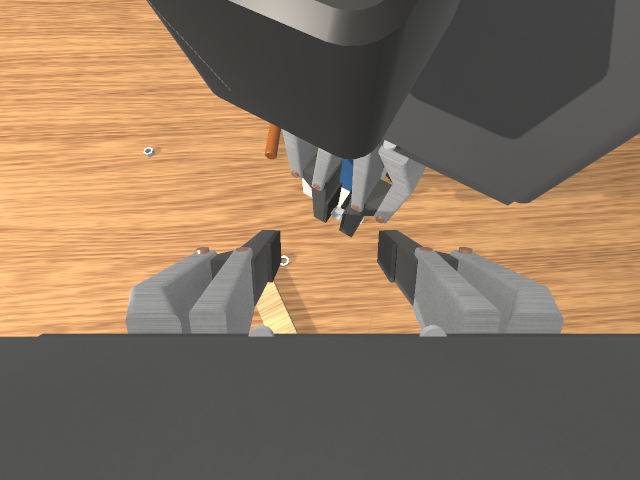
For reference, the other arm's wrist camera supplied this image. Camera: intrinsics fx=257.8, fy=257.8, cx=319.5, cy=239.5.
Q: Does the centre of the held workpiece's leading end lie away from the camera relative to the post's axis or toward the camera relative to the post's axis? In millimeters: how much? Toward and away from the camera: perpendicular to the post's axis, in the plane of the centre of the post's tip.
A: 6.3 mm toward

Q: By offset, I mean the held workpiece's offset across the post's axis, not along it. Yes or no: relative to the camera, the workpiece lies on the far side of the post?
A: No

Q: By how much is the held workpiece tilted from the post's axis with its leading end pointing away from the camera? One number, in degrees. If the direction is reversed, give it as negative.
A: 6

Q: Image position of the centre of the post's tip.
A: [344, 208]

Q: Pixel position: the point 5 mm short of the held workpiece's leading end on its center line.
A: [337, 216]

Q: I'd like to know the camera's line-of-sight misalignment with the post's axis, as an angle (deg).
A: 64

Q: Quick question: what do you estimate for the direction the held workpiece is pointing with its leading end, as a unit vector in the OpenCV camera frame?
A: [0.50, -0.77, 0.40]

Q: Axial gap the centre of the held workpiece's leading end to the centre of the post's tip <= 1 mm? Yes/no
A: no

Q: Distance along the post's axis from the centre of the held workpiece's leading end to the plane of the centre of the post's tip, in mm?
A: 6.6 mm

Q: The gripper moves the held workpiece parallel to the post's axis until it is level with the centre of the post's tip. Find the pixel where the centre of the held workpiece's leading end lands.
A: [344, 204]

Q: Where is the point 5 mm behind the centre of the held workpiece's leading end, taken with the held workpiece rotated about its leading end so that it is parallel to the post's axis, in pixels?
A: [337, 216]

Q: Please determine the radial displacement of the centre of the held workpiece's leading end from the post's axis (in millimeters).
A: 6.3
